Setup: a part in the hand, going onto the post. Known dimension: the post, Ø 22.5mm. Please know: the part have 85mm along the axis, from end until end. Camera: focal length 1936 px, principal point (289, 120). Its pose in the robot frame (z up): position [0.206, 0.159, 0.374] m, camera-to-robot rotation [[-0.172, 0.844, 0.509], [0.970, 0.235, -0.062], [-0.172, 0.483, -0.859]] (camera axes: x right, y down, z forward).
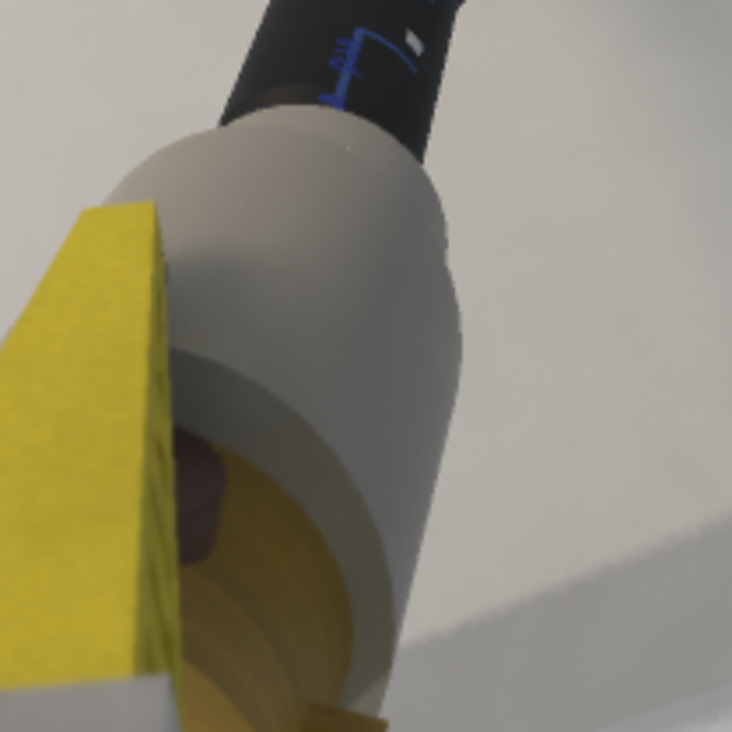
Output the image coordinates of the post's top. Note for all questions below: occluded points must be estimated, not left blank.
(307, 188)

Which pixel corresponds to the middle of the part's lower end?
(309, 234)

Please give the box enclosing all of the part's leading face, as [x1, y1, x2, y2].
[174, 104, 447, 358]

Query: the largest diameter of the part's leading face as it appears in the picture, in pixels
278 px

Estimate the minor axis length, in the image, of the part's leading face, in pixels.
249 px

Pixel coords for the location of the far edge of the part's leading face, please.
(271, 350)

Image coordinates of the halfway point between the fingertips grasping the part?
(176, 513)

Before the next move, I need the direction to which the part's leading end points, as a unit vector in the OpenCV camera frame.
[0.19, -0.34, 0.92]

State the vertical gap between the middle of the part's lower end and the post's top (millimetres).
14 mm

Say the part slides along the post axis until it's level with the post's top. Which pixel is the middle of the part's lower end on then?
(330, 164)

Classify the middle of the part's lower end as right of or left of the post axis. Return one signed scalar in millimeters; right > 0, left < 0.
2

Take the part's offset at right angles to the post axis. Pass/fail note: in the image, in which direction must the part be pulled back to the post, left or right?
Left

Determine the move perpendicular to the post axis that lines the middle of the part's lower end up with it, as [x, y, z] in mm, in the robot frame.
[3.5, -1.9, 0.0]

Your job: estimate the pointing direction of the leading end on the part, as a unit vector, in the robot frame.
[0.15, 0.05, -0.99]

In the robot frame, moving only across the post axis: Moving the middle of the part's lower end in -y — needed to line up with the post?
yes

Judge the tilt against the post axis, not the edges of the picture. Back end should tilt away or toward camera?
away

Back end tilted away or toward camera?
toward

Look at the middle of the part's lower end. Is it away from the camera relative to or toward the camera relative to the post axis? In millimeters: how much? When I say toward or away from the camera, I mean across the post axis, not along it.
toward, 4 mm

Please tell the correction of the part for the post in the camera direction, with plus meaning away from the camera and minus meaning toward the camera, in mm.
+4 mm

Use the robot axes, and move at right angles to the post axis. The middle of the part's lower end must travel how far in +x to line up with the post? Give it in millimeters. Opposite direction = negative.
4

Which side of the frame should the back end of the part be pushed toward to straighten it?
Right
